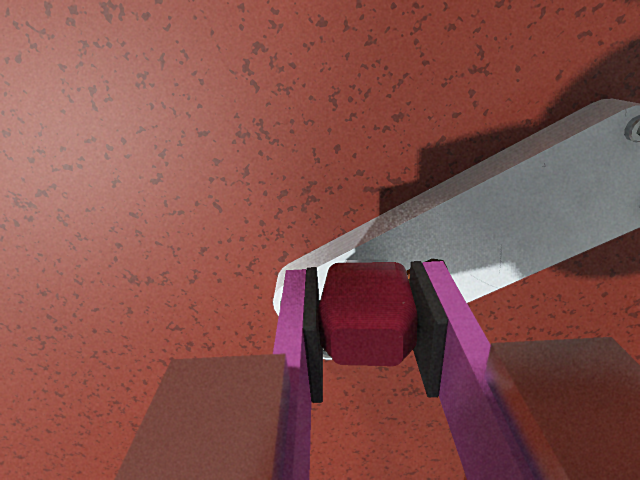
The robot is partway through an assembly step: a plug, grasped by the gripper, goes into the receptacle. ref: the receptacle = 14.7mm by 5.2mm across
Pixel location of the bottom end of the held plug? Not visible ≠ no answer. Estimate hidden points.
(366, 267)

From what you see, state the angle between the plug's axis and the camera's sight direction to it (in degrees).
22

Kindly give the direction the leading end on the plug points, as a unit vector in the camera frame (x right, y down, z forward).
[0.12, -0.30, 0.95]

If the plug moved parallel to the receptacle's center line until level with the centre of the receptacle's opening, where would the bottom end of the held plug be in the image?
(365, 260)

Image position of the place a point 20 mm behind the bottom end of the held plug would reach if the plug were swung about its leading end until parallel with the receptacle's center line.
(377, 321)

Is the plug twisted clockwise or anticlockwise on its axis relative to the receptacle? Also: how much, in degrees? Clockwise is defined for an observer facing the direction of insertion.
27° clockwise

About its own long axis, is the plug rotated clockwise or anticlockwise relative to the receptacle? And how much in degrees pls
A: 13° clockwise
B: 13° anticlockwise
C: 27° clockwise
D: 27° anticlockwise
C

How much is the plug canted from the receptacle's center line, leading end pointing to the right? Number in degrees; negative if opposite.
3

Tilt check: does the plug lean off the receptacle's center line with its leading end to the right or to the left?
right

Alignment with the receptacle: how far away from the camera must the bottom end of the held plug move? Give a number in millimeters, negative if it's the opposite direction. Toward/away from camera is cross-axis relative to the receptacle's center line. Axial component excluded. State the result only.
8.6

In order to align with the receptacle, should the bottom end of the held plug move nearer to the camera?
no

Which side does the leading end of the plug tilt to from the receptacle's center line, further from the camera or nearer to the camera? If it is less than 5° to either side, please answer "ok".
further

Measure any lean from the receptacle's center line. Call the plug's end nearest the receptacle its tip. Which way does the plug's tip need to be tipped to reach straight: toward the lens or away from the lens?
Toward the lens, by 12°.
